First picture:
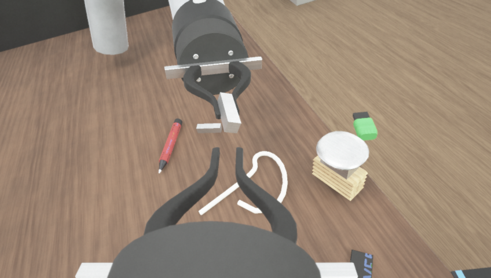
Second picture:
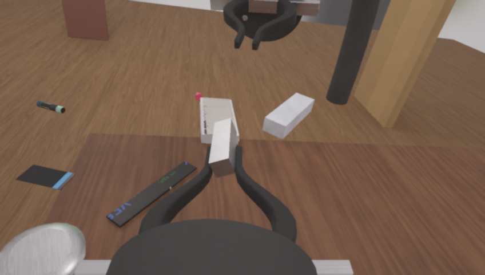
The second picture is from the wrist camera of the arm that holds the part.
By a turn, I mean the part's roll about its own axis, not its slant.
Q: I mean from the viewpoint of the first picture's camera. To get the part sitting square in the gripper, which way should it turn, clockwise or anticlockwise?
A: anticlockwise

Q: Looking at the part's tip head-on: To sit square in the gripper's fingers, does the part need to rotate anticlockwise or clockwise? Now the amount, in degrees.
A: anticlockwise, 18.6°

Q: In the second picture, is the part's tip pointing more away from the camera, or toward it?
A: away

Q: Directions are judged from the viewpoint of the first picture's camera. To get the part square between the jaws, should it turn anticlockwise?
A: yes

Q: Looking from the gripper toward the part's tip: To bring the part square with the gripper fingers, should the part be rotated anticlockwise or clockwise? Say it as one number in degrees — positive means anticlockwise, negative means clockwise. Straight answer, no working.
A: -18.6
